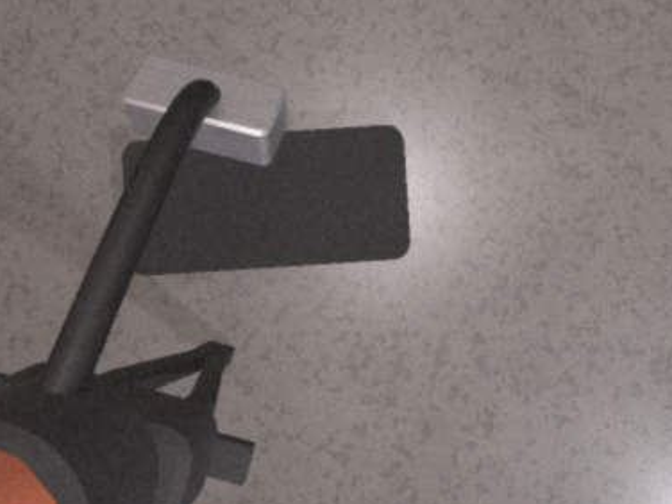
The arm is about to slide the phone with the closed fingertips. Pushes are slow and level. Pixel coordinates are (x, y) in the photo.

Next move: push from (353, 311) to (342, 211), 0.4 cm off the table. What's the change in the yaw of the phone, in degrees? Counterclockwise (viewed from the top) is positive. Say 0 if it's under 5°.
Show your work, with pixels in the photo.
In the photo, it goes mostly up.
The center of mass is at (267, 200).
The push's line passes right of the center of mass.
Pushing up, right of the center of mass, turns it counterclockwise.
Answer: 19
